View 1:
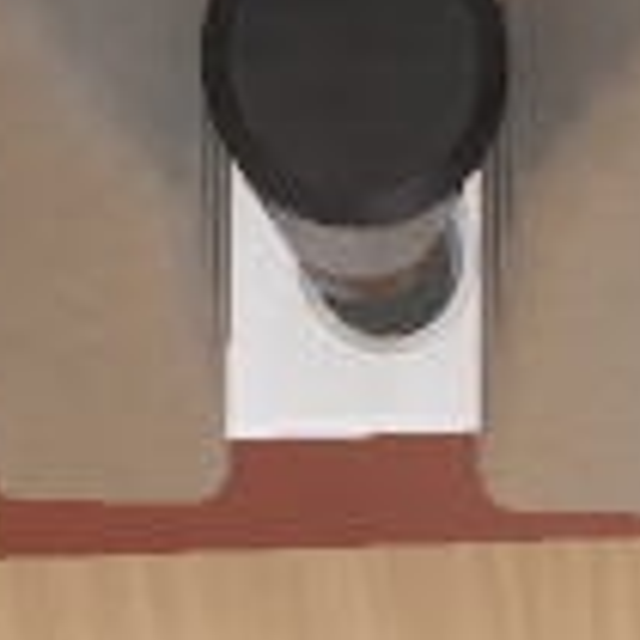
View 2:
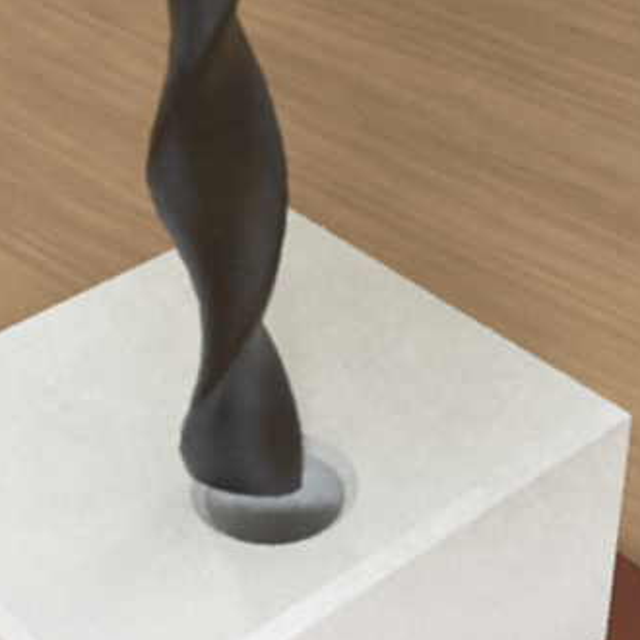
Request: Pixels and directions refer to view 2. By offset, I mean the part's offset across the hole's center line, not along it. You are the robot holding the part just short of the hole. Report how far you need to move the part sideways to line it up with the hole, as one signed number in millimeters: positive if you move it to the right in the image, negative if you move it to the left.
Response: +2.2 mm

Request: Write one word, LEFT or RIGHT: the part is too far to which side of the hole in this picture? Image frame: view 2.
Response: LEFT

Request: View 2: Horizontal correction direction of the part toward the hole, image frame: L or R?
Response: R
